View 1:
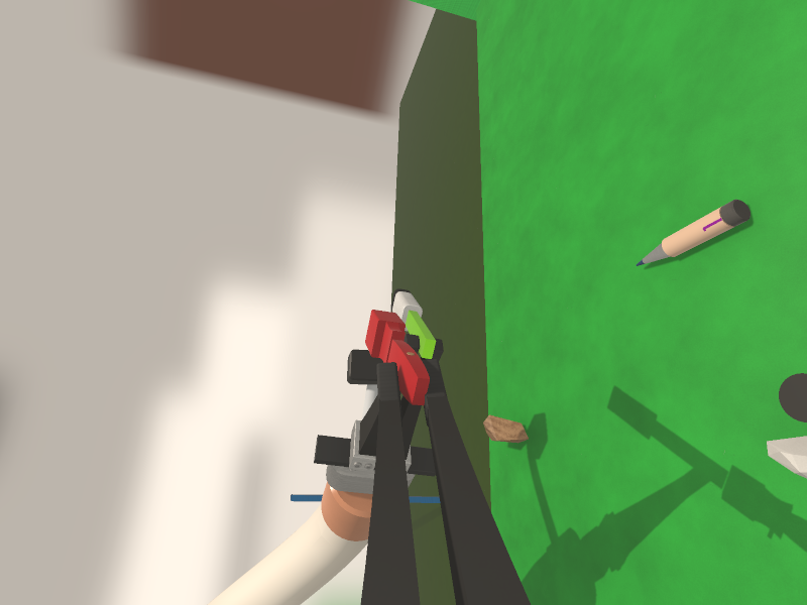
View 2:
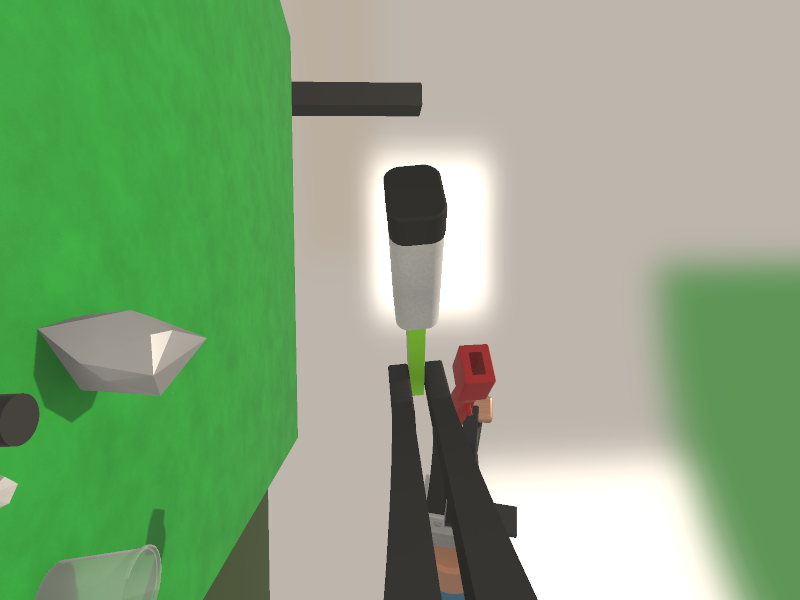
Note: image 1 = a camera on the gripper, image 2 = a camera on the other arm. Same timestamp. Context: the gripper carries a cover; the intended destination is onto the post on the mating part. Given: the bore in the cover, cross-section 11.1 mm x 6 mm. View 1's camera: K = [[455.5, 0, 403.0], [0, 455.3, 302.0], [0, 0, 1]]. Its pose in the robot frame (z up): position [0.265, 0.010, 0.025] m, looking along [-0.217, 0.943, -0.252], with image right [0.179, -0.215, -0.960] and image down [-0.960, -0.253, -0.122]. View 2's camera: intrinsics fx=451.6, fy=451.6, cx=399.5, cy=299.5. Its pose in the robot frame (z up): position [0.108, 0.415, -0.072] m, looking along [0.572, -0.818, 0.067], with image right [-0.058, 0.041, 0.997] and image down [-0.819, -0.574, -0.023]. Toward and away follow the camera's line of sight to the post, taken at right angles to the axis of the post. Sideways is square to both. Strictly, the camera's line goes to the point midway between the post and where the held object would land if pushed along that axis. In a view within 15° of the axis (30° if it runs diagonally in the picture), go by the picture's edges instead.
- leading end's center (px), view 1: [380, 328]
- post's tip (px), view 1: [428, 349]
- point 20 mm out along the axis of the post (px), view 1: [436, 362]
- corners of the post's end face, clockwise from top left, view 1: [426, 338], [436, 340], [431, 359], [421, 357]
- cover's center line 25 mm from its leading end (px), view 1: [390, 343]
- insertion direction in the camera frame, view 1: [-0.14, -0.24, 0.96]
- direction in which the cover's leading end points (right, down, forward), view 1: [-0.23, -0.24, 0.94]
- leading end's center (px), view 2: [477, 363]
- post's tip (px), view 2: [415, 383]
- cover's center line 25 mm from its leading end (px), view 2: [467, 385]
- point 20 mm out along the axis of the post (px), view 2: [415, 401]
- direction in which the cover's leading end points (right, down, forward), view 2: [0.06, -0.56, -0.83]
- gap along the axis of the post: 2 mm
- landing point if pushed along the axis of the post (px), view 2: [477, 361]
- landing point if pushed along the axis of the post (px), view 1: [380, 327]
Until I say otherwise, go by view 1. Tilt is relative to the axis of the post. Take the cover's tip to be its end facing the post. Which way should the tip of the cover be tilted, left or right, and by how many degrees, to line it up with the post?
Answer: Right, 5 degrees
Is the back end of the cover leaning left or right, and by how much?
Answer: Right, 5°
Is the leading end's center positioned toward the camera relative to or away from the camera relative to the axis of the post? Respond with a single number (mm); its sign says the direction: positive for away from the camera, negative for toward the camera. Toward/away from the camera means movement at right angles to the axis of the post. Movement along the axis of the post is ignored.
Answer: -23
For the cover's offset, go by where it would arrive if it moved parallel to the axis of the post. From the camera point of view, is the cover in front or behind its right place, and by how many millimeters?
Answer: In front, 23 mm
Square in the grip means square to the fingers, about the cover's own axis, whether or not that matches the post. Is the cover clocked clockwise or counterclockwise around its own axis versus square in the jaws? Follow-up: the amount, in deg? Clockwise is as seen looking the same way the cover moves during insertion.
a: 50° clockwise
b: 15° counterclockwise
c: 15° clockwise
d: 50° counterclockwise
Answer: c
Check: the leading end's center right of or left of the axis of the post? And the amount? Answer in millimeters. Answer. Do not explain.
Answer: left, 19 mm
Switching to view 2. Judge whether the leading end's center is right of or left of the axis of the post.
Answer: right
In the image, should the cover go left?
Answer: Yes
